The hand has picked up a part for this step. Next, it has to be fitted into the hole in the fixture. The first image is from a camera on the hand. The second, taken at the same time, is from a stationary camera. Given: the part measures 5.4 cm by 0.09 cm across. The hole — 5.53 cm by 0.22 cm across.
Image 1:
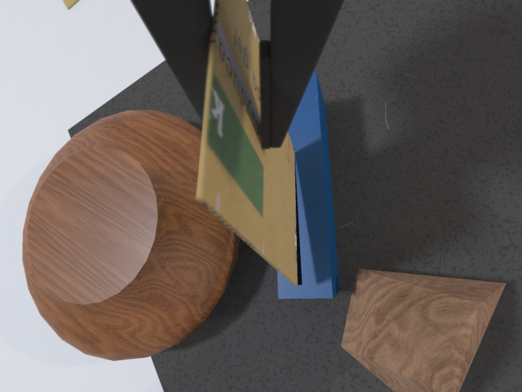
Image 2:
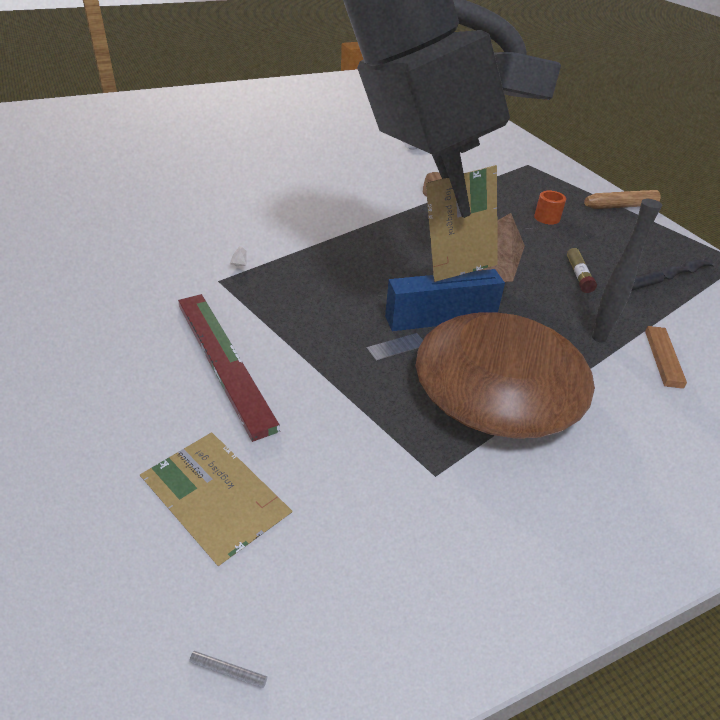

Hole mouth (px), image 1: (295, 214)
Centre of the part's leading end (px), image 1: (294, 214)
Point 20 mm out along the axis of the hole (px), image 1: (284, 206)
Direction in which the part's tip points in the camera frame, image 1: [0.24, 0.37, 0.90]
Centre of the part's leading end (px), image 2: (465, 273)
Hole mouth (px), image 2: (464, 280)
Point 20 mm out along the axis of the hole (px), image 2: (468, 259)
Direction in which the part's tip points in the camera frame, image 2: [0.15, 0.74, 0.65]
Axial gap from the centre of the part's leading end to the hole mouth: 7 mm
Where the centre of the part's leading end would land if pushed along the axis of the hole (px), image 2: (464, 280)
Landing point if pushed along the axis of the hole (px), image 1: (297, 216)
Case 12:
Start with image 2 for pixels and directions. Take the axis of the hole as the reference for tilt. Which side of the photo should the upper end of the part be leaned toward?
The right.
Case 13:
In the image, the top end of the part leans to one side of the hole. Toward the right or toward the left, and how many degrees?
Toward the left, 11.1°
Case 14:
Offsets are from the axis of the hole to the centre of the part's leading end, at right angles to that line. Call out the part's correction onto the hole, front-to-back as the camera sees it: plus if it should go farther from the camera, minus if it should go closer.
-1 mm
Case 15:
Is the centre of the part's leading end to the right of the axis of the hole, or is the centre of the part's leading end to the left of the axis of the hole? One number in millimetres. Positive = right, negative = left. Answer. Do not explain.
0
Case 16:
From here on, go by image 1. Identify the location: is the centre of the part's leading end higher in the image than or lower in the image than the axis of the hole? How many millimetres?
1 mm lower
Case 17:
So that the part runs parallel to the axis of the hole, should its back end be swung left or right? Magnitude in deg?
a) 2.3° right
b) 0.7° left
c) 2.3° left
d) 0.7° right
c
